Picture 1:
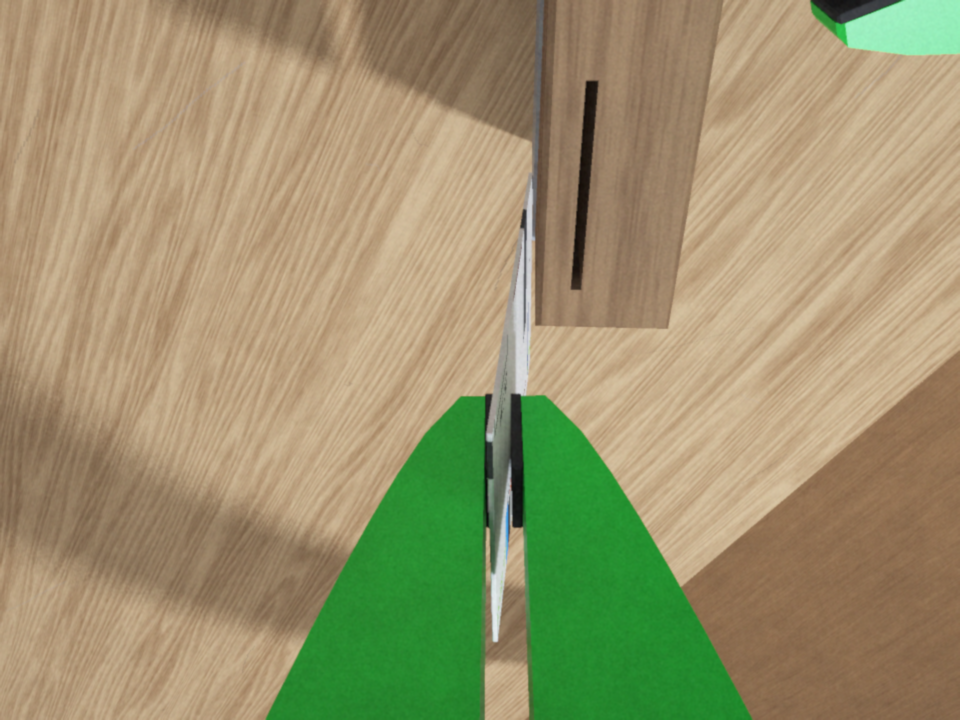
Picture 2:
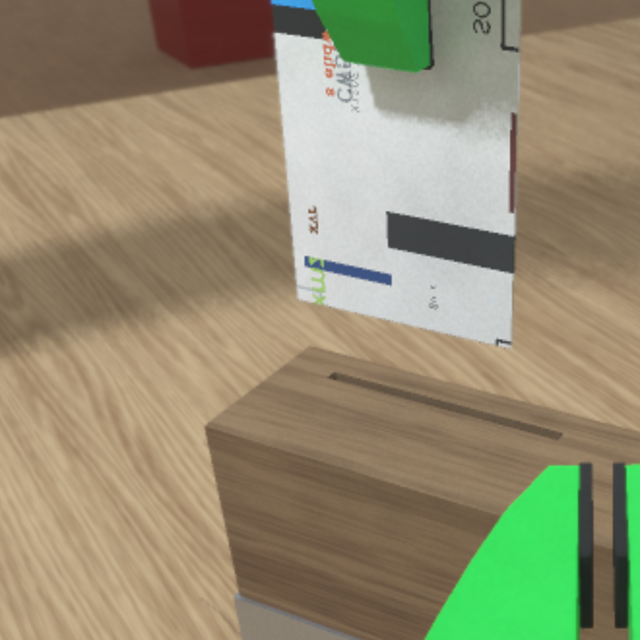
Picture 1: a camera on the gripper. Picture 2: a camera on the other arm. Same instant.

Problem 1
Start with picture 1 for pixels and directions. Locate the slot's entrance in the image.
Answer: (583, 194)
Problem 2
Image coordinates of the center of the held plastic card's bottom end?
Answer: (529, 272)
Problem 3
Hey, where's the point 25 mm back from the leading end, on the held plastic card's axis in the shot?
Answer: (521, 332)
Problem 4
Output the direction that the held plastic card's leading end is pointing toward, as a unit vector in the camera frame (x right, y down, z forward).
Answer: [0.12, -0.62, 0.77]
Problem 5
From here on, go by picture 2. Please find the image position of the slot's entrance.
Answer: (441, 404)
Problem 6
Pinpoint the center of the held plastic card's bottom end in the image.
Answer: (401, 323)
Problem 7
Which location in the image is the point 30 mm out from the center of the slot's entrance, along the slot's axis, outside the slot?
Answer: (434, 276)
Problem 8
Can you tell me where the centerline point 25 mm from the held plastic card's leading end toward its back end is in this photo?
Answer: (398, 215)
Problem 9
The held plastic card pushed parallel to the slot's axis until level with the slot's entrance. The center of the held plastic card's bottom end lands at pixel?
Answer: (404, 360)
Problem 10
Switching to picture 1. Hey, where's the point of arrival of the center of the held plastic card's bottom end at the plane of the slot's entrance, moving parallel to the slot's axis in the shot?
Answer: (529, 252)
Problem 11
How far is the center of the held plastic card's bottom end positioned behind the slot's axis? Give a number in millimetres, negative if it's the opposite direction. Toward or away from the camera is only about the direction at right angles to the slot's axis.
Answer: 16
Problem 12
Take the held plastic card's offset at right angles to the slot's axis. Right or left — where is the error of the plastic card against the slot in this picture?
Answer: Left
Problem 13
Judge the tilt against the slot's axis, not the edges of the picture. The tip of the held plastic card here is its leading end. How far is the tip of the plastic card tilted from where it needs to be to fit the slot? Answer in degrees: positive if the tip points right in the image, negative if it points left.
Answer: +4°
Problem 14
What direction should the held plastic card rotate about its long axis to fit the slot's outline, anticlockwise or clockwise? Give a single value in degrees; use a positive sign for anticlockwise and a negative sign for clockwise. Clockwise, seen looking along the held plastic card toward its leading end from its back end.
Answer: -1
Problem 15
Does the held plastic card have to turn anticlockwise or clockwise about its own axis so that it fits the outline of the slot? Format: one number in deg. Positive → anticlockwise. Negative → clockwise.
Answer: -1
